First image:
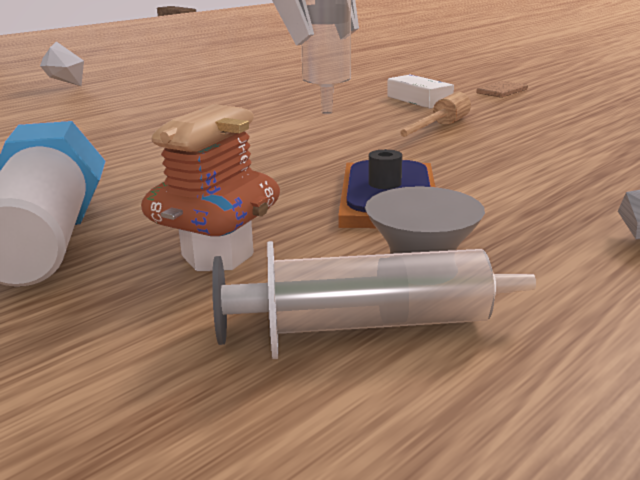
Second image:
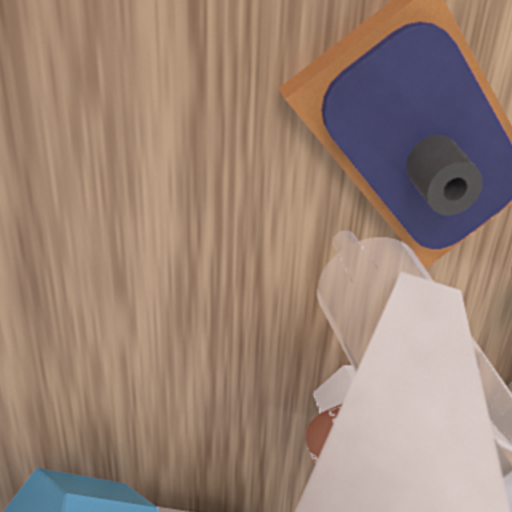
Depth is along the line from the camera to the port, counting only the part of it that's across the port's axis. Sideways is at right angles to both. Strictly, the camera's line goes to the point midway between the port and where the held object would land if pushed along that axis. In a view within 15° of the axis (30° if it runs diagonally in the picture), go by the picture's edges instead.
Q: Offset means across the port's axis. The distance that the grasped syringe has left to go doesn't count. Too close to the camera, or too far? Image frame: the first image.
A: Too far.
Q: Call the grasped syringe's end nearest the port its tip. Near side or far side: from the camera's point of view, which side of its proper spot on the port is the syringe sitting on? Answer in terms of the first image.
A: Far side
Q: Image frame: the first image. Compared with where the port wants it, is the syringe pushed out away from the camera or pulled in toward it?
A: Pushed out
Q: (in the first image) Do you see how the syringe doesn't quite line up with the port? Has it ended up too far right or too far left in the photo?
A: It's ended up too far left.
